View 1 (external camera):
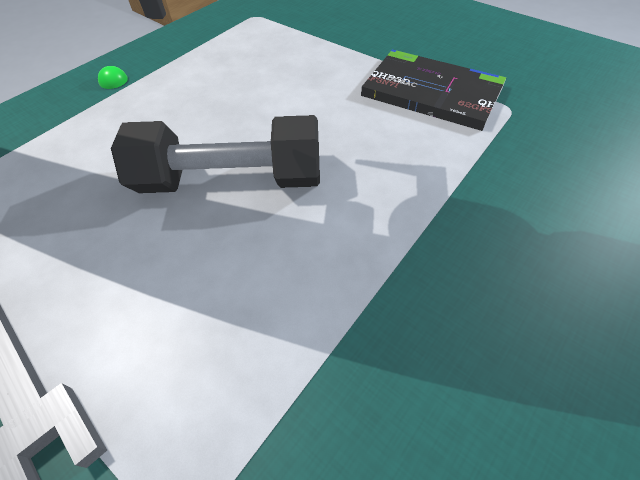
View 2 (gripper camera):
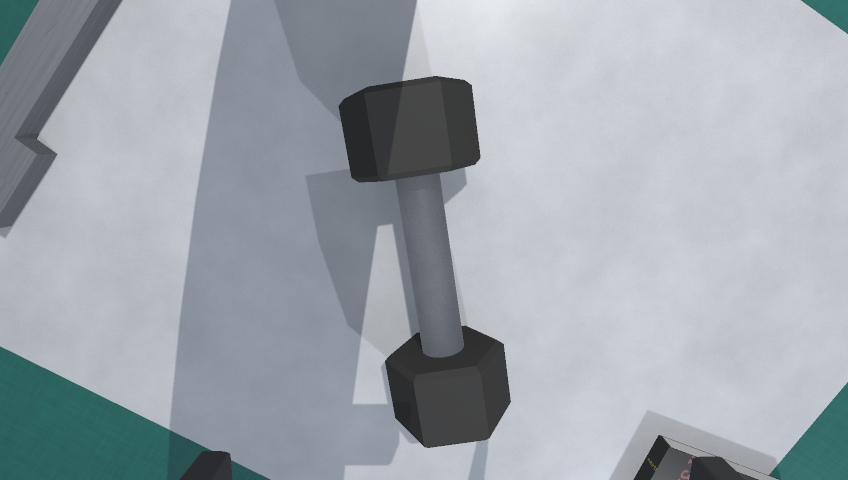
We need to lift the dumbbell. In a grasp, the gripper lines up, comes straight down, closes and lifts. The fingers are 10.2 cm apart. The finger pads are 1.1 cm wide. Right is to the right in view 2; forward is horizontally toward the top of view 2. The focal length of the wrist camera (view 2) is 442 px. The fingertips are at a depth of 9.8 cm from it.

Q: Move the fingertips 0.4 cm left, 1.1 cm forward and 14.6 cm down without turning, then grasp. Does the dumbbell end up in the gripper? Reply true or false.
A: false

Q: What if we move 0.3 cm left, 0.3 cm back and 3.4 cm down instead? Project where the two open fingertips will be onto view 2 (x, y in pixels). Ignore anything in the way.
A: [268, 398] and [609, 402]

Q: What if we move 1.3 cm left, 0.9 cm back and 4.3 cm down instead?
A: [250, 400] and [568, 404]

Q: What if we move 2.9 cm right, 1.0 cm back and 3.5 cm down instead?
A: [378, 418] and [713, 421]
